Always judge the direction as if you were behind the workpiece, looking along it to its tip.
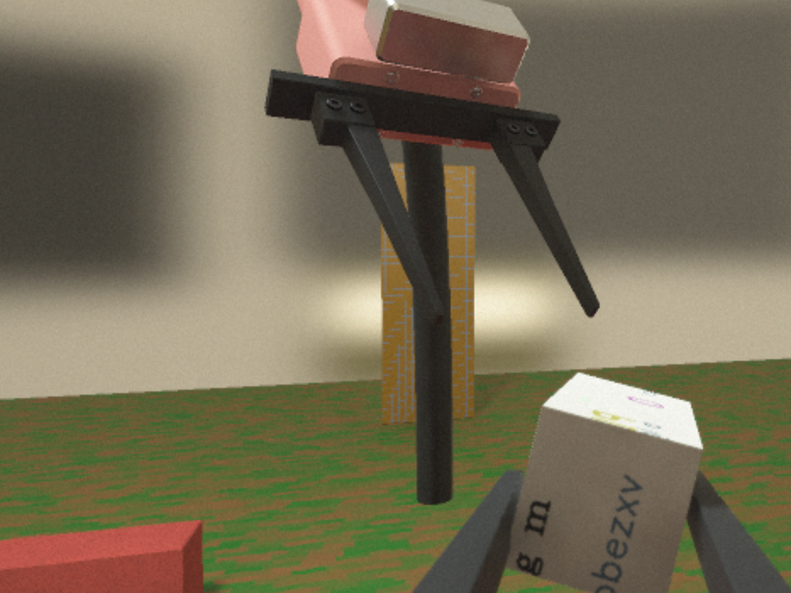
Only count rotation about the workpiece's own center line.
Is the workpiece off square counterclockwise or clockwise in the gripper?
Clockwise
